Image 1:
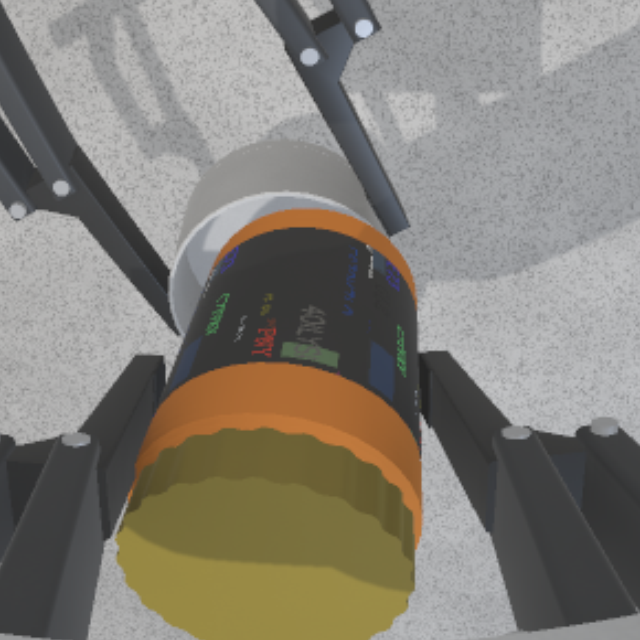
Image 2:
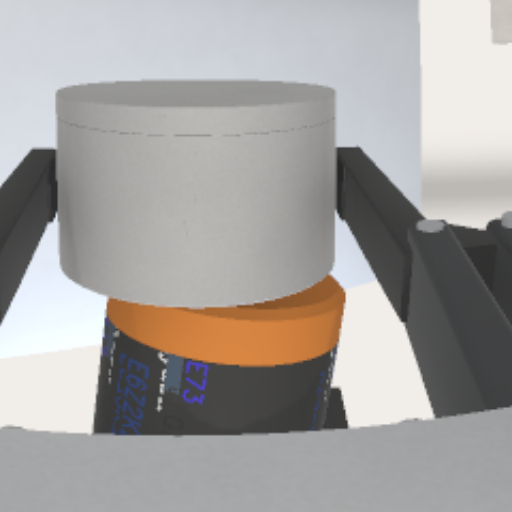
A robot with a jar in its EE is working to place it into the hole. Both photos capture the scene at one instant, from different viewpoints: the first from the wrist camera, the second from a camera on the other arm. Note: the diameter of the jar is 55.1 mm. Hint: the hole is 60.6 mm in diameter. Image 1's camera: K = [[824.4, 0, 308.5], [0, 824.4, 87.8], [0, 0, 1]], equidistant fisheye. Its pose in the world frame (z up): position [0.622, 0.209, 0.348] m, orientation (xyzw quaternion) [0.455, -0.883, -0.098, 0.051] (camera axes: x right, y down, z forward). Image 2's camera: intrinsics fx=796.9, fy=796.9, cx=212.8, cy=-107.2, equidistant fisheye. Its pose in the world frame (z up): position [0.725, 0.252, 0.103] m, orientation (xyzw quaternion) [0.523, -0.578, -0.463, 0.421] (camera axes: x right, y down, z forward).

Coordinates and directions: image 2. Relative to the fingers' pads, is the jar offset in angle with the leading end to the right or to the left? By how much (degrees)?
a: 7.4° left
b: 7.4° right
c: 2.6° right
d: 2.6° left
b
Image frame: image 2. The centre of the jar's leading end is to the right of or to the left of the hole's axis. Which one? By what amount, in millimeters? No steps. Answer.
Right, 8 mm
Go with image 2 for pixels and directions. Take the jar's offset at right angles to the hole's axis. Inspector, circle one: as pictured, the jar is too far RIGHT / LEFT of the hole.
Right
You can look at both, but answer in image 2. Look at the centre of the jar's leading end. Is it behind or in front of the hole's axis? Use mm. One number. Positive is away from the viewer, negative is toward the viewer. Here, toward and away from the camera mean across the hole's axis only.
2
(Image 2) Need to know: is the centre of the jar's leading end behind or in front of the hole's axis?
Behind
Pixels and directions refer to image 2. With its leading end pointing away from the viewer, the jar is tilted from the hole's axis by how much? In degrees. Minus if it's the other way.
2.0
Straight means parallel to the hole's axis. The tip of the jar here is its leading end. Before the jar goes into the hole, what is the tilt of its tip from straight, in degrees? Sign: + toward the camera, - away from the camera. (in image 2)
-2.0°
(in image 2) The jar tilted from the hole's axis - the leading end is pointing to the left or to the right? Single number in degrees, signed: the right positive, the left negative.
7.4
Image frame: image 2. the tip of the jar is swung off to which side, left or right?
right
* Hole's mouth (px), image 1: [284, 298]
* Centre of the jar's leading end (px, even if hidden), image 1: [312, 297]
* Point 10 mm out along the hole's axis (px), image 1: [284, 317]
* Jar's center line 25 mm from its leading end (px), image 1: [302, 352]
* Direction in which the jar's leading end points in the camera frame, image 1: [0.09, -0.31, 0.95]
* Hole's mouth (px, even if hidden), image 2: [196, 260]
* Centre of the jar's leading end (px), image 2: [229, 272]
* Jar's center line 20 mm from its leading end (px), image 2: [219, 348]
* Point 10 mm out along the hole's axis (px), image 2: [197, 300]
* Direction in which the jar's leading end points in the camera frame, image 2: [0.13, -0.98, 0.18]
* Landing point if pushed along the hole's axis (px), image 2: [229, 258]
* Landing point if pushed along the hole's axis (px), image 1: [311, 290]
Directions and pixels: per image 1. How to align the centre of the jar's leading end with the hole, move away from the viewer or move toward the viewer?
Away
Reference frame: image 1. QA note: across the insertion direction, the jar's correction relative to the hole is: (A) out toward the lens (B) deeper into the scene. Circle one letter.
B
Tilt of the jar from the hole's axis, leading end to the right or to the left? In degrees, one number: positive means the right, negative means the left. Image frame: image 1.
7.5
